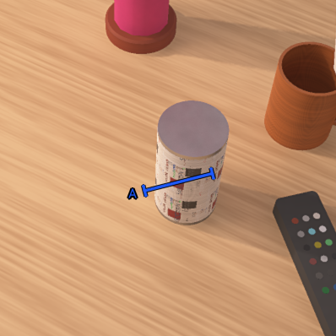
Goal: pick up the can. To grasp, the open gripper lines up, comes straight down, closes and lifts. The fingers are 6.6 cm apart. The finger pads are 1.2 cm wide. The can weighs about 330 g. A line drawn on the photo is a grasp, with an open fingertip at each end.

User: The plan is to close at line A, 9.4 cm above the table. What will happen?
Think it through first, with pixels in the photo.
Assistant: Open fingertips: (144, 190) and (212, 173)
Way in: a finger hits the can at (214, 152).
Answer: A finger hits the can on the way in.
